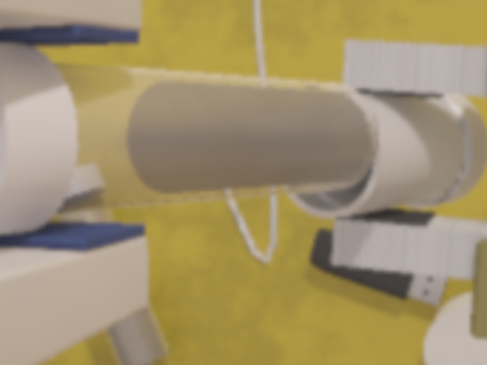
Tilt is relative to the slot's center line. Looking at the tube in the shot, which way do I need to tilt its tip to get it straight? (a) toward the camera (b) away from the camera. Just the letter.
b
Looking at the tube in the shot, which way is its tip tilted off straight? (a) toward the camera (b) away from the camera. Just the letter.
a
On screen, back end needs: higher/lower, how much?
Lower, 1.6°
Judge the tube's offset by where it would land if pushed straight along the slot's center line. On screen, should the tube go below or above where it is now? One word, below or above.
below
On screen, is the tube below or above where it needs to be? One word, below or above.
above
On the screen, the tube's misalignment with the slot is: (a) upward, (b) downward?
(a) upward
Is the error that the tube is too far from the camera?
No
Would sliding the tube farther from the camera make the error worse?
No
